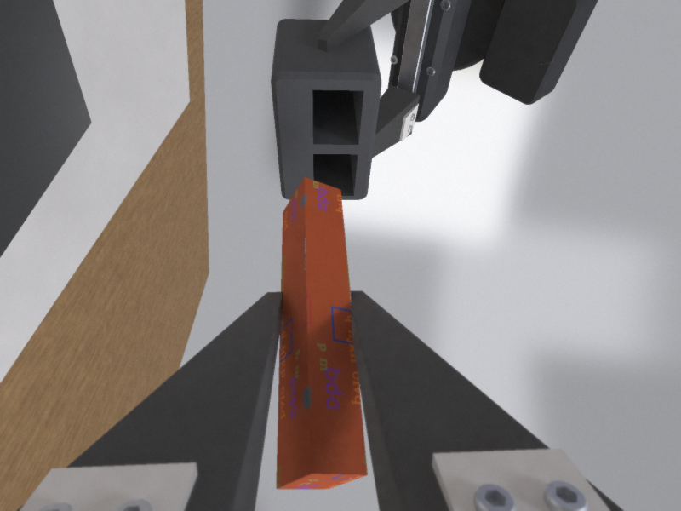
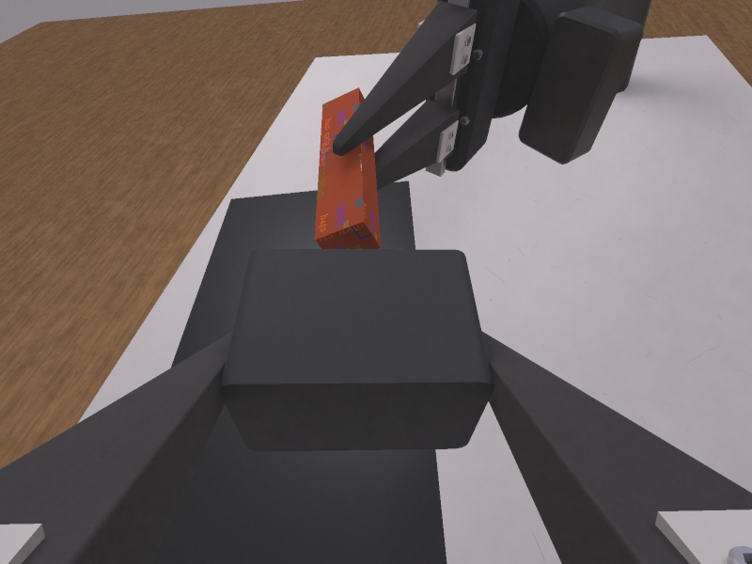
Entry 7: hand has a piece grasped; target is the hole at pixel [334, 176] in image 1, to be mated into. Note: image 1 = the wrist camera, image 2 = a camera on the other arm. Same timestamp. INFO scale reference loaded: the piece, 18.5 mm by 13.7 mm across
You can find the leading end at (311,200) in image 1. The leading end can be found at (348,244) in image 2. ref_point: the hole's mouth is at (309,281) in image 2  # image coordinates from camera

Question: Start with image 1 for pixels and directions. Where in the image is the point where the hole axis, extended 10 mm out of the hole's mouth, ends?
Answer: (335,193)
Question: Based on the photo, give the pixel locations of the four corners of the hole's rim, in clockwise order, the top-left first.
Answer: (313,154), (357,154), (353,195), (313,195)
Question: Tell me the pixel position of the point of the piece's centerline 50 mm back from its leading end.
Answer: (315,330)
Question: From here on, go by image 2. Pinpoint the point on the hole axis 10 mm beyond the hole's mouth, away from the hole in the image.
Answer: (312,256)
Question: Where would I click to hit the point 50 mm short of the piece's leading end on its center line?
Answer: (347,156)
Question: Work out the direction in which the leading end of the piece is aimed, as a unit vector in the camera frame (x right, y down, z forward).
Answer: [0.04, 0.77, -0.63]
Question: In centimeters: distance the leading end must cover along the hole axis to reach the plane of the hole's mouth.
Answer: 2.50 cm
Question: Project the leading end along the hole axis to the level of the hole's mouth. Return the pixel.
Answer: (346,301)
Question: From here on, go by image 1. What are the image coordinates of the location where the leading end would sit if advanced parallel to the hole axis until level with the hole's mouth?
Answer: (311,155)
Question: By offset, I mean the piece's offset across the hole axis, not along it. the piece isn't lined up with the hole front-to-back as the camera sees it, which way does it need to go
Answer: back, away from the camera
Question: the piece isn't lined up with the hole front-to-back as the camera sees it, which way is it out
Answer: forward, toward the camera
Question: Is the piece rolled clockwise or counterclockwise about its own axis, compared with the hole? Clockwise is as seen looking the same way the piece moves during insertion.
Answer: clockwise
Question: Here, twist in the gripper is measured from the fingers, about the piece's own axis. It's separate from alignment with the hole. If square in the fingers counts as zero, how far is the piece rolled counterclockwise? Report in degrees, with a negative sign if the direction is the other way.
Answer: -26
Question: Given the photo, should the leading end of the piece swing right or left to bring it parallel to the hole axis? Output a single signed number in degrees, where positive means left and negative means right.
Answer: -1
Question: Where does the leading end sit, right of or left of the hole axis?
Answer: left
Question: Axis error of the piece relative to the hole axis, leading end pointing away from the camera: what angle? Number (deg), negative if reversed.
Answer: -1
